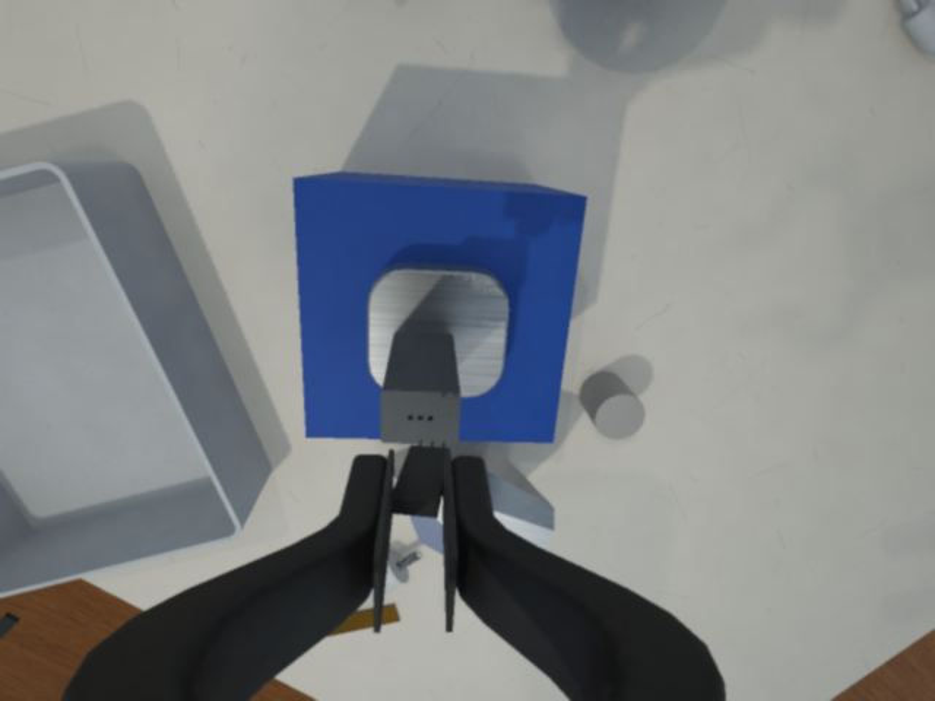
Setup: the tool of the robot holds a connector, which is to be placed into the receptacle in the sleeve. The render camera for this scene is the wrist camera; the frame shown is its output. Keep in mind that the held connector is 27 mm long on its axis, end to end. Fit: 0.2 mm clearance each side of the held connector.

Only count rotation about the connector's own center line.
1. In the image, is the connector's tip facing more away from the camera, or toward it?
away
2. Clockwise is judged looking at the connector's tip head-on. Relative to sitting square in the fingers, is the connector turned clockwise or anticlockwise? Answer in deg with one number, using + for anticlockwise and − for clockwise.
0.3
